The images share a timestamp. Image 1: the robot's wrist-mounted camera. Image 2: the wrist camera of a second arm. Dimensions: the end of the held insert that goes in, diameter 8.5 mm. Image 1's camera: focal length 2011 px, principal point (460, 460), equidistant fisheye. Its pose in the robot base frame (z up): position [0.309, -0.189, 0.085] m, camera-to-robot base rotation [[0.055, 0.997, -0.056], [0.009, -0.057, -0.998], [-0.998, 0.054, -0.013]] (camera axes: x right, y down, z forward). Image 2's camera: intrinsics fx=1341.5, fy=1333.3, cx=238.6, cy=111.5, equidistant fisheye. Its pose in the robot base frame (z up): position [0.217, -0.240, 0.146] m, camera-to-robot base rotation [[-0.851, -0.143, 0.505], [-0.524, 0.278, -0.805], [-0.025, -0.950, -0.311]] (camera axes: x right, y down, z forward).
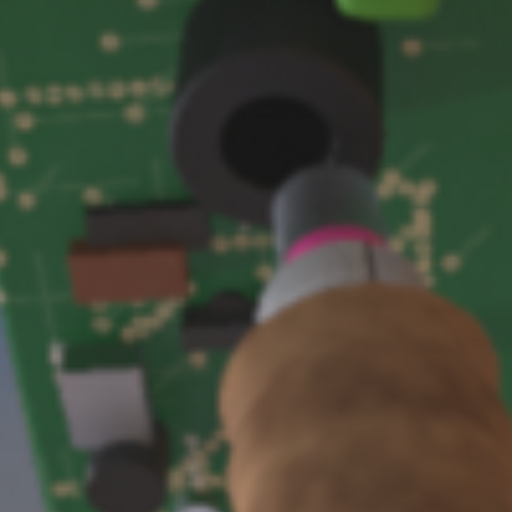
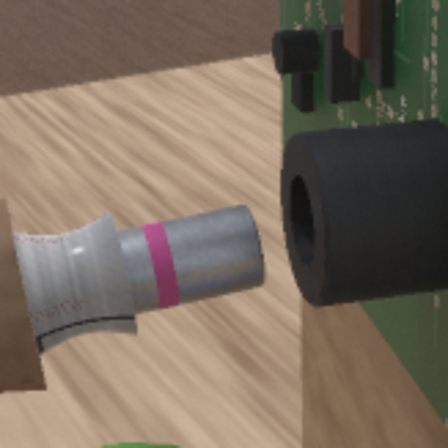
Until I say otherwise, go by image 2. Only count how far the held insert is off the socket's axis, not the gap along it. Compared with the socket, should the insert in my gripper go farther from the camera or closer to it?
It should go closer to the camera.
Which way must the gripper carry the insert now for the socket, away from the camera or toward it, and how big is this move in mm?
Toward the camera, 5 mm.
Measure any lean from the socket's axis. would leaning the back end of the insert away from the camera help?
no
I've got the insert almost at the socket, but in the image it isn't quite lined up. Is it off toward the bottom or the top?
bottom
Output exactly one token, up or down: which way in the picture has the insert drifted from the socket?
down
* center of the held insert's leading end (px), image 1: (326, 208)
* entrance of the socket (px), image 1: (276, 144)
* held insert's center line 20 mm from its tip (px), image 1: (356, 368)
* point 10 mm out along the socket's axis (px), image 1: (272, 218)
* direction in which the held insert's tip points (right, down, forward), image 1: [-0.15, -0.66, 0.74]
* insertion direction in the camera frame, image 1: [-0.05, -0.67, 0.74]
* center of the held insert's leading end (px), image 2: (254, 245)
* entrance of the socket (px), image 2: (301, 220)
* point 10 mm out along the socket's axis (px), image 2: (199, 231)
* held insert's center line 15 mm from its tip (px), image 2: (106, 277)
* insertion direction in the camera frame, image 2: [0.97, -0.09, 0.20]
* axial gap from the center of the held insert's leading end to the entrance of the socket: 4 mm
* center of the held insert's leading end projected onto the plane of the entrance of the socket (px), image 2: (291, 240)
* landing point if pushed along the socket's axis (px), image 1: (327, 180)
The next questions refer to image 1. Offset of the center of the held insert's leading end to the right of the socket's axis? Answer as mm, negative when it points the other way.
+4
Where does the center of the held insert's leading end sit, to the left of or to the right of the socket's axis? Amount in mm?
4 mm right
